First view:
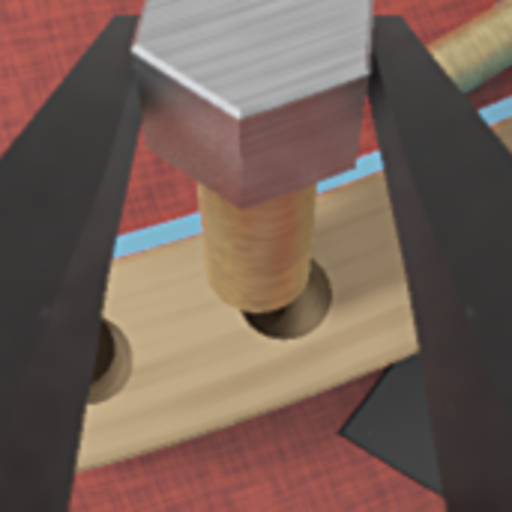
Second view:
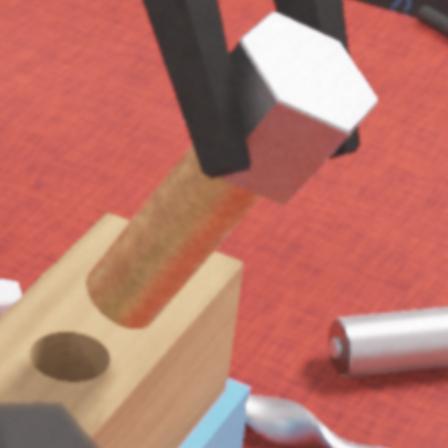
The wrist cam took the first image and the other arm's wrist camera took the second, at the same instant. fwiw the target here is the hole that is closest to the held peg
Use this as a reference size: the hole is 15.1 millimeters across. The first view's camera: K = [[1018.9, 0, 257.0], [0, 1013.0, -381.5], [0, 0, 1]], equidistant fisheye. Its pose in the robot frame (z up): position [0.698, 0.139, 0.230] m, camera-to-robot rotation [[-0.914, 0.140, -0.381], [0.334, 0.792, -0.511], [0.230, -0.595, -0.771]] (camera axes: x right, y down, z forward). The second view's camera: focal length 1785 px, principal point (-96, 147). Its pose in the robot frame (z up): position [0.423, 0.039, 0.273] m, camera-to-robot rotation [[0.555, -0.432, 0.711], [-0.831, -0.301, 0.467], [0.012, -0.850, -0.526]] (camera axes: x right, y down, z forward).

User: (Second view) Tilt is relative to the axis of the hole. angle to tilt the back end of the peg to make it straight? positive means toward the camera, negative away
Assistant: -9.1°
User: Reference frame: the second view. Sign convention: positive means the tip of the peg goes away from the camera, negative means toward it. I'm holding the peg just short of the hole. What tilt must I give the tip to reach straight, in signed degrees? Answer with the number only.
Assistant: -9.1
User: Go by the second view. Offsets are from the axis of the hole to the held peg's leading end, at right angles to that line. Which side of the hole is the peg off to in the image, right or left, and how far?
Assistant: Right, 8.4 mm
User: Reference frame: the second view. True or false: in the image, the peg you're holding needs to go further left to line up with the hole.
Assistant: True
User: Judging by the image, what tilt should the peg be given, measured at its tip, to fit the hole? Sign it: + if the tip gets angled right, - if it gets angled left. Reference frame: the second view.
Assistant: 25.7°
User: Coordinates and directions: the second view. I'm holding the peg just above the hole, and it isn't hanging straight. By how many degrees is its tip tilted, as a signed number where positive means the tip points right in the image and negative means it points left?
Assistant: -25.7°
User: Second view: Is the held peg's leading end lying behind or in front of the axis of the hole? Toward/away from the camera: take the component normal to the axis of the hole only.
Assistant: behind
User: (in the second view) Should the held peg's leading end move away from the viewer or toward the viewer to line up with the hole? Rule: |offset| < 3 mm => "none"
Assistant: none
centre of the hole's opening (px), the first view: (285, 295)
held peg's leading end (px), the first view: (257, 267)
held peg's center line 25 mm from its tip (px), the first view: (257, 186)
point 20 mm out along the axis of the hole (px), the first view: (322, 295)
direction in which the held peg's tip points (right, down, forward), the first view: [0.00, 0.88, 0.48]
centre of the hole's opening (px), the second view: (69, 356)
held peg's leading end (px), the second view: (121, 296)
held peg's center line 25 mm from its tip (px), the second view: (193, 210)
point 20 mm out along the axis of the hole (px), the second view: (76, 267)
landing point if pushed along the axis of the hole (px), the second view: (115, 353)
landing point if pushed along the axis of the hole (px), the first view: (237, 268)
